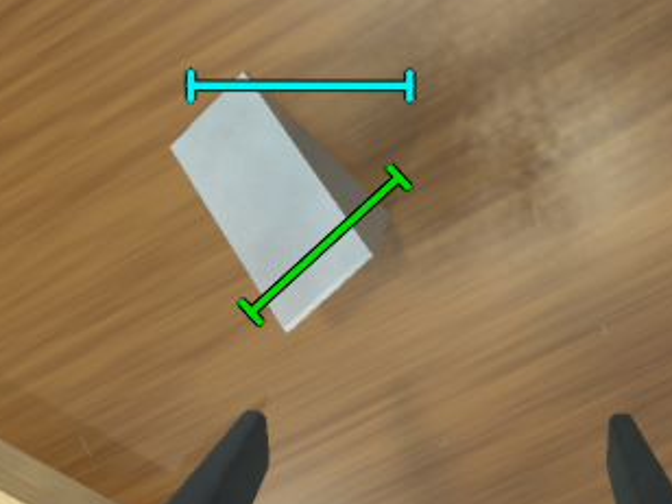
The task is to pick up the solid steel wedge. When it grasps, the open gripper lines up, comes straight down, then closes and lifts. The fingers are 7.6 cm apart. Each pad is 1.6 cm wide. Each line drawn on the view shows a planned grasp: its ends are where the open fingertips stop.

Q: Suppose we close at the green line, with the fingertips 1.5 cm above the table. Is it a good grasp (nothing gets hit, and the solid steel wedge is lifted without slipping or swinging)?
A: Yes
